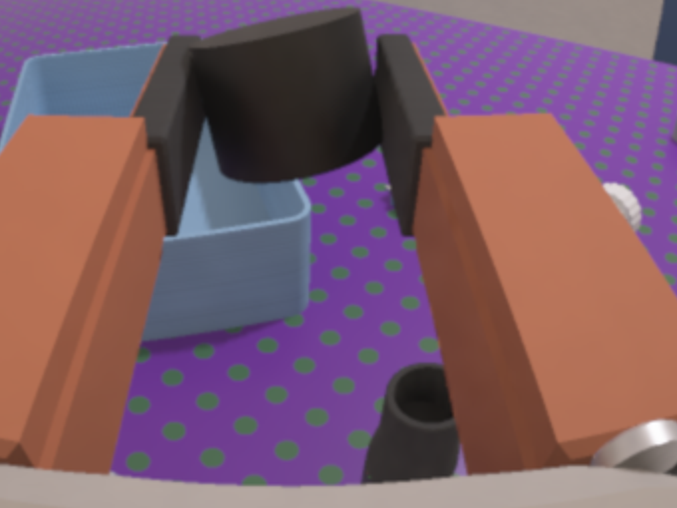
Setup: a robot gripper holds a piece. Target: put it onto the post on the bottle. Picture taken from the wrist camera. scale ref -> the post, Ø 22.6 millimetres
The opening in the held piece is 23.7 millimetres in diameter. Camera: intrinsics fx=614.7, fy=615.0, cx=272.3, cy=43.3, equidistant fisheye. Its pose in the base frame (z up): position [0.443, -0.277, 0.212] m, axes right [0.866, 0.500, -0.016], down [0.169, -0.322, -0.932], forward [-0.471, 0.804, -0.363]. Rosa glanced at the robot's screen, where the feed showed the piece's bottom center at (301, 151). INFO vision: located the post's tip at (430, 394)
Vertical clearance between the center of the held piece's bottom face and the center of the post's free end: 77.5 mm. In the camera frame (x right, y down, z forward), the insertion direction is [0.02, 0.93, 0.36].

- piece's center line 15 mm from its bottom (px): (282, 62)
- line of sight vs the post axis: 37°
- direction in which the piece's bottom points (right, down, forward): [0.22, 0.97, 0.12]
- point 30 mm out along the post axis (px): (449, 314)
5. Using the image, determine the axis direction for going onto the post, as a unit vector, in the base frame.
[0.00, 0.00, -1.00]
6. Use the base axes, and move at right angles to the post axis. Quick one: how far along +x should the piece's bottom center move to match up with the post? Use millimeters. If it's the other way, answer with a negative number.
25.8
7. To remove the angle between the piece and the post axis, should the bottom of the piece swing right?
no
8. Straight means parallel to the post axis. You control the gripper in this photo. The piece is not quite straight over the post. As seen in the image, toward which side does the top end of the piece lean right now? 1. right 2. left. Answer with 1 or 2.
2
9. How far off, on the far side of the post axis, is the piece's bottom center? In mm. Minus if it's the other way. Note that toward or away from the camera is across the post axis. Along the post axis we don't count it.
-13.1
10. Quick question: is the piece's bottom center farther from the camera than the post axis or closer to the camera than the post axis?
closer
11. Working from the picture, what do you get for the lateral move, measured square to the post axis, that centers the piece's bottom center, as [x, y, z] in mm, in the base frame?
[25.8, 21.6, 0.0]
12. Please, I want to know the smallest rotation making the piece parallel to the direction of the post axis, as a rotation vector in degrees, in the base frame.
[6, 17, 0]
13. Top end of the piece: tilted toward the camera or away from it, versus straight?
Away
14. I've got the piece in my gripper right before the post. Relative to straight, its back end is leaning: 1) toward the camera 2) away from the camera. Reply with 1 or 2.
2
